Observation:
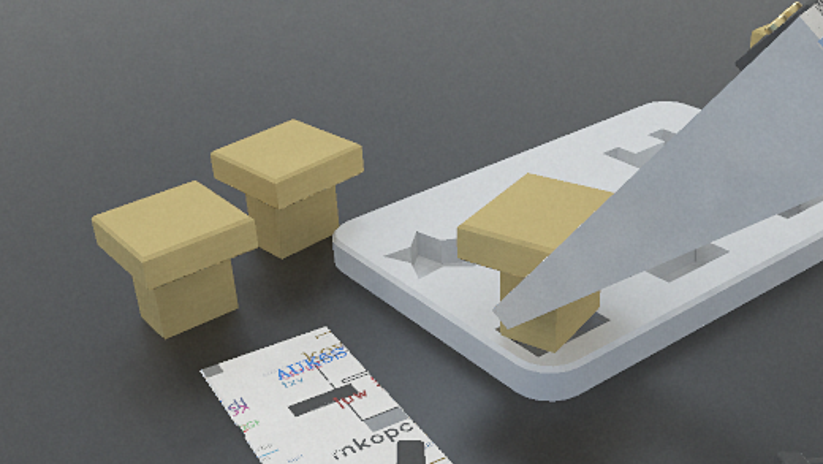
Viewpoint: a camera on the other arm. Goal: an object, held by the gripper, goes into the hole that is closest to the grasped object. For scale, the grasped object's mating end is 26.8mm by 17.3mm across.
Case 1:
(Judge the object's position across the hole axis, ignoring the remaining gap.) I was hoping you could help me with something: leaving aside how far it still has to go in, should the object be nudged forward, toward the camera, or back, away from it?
forward

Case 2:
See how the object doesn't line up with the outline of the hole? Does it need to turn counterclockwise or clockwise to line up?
clockwise
